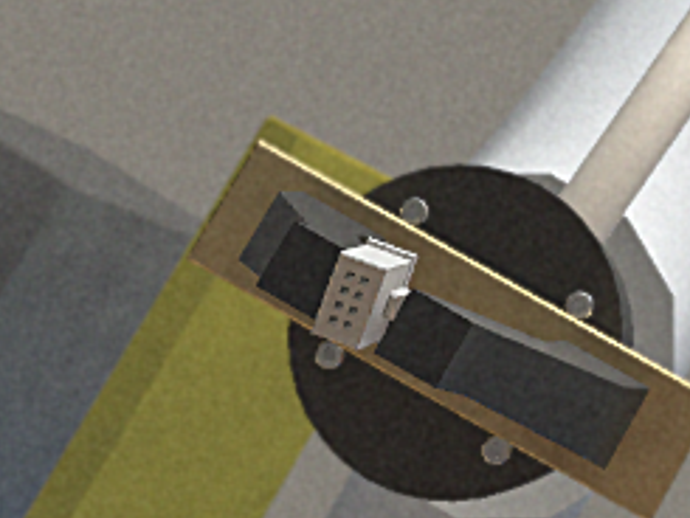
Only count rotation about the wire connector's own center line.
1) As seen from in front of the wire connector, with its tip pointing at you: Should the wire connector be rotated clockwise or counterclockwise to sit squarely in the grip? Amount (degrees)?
9° clockwise
